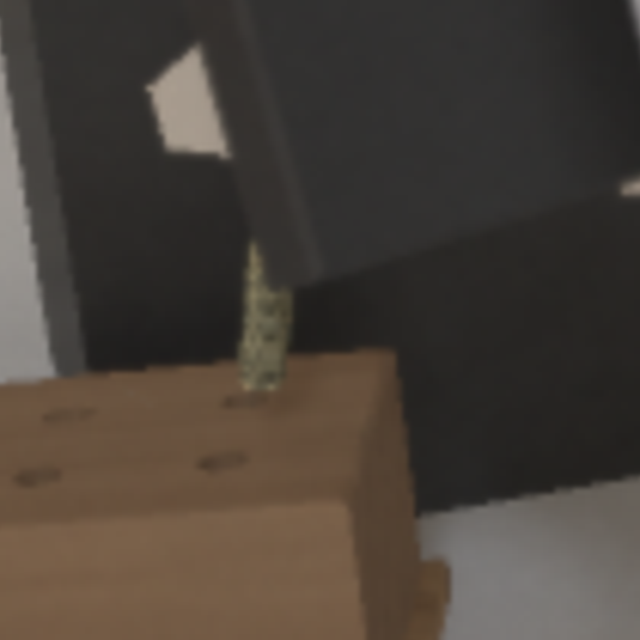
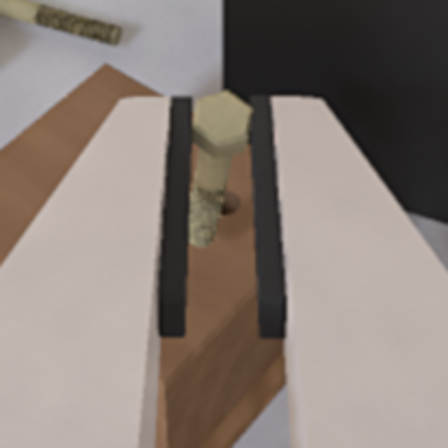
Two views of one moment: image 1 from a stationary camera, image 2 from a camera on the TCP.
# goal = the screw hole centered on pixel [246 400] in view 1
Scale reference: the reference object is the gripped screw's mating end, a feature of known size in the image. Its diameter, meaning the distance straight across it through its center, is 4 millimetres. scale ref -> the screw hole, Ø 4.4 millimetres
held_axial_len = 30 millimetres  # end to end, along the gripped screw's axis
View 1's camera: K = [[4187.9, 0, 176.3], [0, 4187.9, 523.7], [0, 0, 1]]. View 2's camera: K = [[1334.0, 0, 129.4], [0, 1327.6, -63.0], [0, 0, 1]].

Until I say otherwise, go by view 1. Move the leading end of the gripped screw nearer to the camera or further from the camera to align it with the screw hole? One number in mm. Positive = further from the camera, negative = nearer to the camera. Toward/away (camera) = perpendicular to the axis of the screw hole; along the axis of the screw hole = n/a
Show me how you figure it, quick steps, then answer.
View 1: tip at x=261, y=379, screw hole at x=246, y=400
View 2: tip at x=200, y=232, screw hole at x=224, y=202
Let g be the gap along the axis, d the offset away from view 1's camera, and s the offset to the right in view 1
s ≈ 1.6 mm
In view 1 it looks 1.5 mm out along the axis: 0.95 g + 0.33 d = 1.5
In view 2 it looks -3.1 mm across the axis (right is positive): 0.46 d + 0.89 s = -3.1
Solving: g = 5.0 mm, d = -9.8 mm
=> +9.8
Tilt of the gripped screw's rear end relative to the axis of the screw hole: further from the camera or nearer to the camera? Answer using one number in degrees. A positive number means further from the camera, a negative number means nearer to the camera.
-10
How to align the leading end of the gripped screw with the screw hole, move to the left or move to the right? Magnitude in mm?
1.6 mm left
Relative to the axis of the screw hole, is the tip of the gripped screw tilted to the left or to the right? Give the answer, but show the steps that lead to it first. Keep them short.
Tip at x=261, y=379
10 mm back along its center line: x=271, y=274
If it were straight, that would be at x=246, y=267
The difference has a component of 24.2 px to the right
At about 12.01 px/mm, that's 24.2 / 12.01 = 2.0 mm
Its rear end leans asin(2.0 / 10) = 12° that way, so its tip points to the left
=> Left
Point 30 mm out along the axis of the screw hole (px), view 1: x=198, y=67
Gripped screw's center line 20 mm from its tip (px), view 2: x=214, y=160
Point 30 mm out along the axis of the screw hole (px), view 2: x=223, y=40
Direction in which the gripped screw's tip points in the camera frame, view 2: [-0.04, 0.60, 0.80]
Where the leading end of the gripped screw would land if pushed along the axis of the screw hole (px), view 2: x=200, y=257
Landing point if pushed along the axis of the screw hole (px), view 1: x=269, y=434
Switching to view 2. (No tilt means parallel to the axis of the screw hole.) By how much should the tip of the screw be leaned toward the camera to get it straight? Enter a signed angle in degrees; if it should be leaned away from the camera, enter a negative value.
15°
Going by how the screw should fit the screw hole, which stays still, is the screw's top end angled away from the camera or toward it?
The top end is angled 15 degrees toward the camera.
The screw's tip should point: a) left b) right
b
